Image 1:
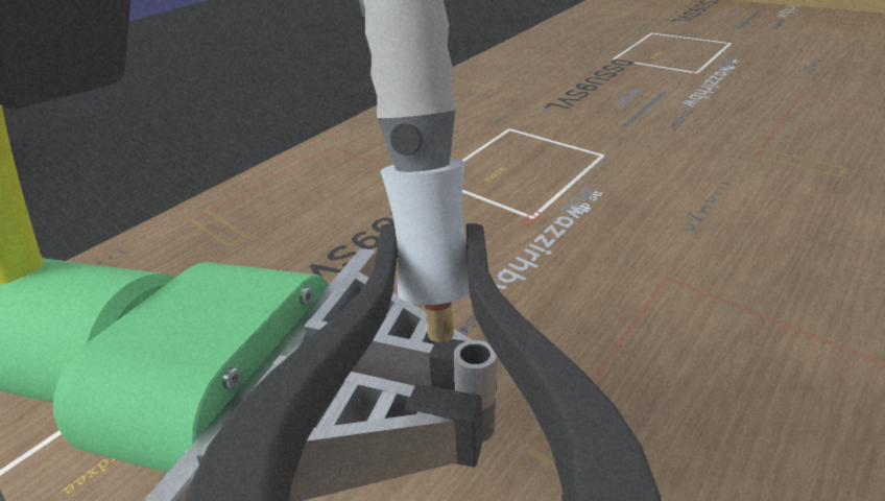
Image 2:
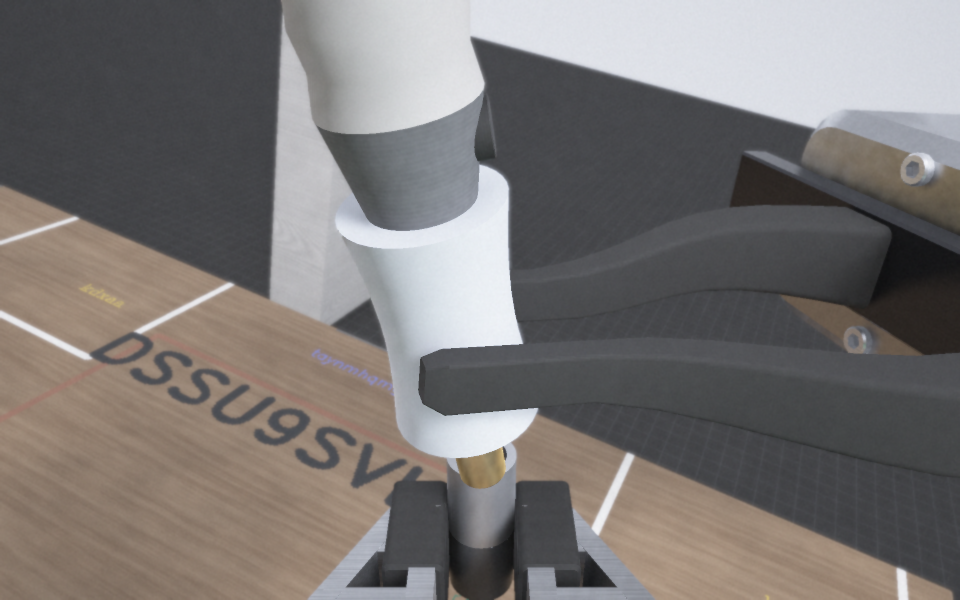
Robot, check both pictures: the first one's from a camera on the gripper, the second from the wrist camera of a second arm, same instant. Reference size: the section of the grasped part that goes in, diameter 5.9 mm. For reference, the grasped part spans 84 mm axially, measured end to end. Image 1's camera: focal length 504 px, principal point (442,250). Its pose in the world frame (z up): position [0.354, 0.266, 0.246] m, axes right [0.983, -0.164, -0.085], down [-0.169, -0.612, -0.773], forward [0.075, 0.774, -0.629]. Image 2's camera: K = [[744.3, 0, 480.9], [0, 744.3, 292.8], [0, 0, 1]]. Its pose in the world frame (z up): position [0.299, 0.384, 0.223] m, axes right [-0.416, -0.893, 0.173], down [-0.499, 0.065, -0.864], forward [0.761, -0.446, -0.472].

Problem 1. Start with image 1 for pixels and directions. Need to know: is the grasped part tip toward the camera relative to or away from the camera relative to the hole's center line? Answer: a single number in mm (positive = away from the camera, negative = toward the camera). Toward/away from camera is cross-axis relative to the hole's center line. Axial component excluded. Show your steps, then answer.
Image 1: leading end at (441,335), hole at (475,353)
Image 2: leading end at (483,471), hole at (481,454)
Let g be the gap along the axis, d the offset away from image 1's camera, and s the offset to the right in image 1
s ≈ -7.5 mm
In image 1 it looks 4.0 mm out along the axis: 0.75 g + 0.66 d + 0.03 s = 4.0
In image 2 it looks 0.2 mm across the axis (right is positive): -0.96 d - 0.27 s = 0.2
Solving: g = 4.0 mm, d = 1.9 mm
Answer: 1.9
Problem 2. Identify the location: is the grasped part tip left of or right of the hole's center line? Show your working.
Leading end at (441,335), hole at (475,353)
Gap along the axis ≈ 3.9 mm
Pushed straight in, it lands at (442,349)
Its miss has a component of 32.7 px left
Scale that way ≈ 4.36 px/mm
Offset = 32.7 / 4.36 = 7.5 mm
Answer: Left
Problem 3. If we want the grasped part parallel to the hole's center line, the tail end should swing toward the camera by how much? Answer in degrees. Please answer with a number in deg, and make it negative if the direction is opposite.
10
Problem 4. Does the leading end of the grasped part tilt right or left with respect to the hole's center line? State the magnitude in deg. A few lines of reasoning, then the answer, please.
Leading end at (441,335)
50 mm back along its center line: (416,108)
If it were straight, that would be at (430,115)
The difference has a component of 17.0 px left
At about 5.36 px/mm, that's 17.0 / 5.36 = 3.2 mm
Its tail end leans asin(3.2 / 50) = 4° that way, so its leading end points right
Answer: Right, 4°
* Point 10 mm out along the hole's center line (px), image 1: (474,318)
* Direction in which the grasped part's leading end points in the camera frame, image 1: [0.10, 0.94, 0.33]
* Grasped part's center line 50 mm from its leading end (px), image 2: (395,87)
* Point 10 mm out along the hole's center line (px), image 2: (481,395)
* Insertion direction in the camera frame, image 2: [0.00, 0.88, 0.48]
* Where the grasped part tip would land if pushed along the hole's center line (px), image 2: (483,494)
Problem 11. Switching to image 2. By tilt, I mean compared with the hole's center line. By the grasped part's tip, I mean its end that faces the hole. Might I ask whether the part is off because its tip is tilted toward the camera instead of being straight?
No
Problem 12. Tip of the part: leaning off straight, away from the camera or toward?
Away
